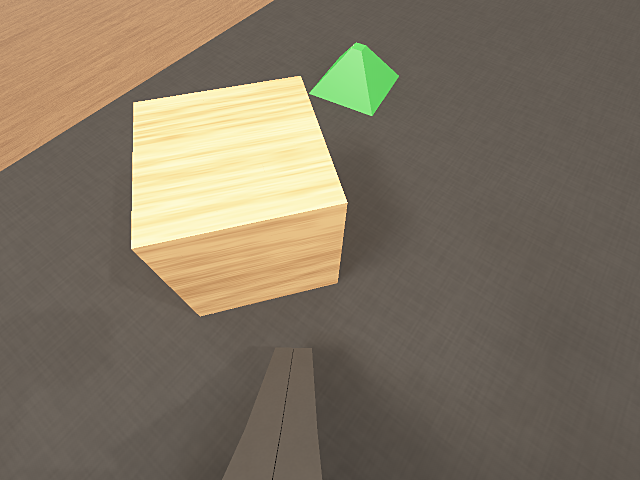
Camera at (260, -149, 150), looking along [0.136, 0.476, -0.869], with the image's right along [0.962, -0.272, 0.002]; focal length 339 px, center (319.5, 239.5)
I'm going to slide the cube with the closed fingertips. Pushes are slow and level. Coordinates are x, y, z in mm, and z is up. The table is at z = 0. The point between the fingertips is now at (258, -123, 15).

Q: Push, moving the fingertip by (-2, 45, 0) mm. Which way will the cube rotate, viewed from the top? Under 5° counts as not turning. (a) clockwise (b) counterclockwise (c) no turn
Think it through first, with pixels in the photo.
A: The push goes from (294, 358) to (265, 258).
In the photo, it goes mostly up.
The center of mass is at (247, 203). Projected to the push's height, it's at (254, 224).
The push's line passes through the center of mass.
Pushing up, through the center of mass, slides it with almost no turn.
Answer: c
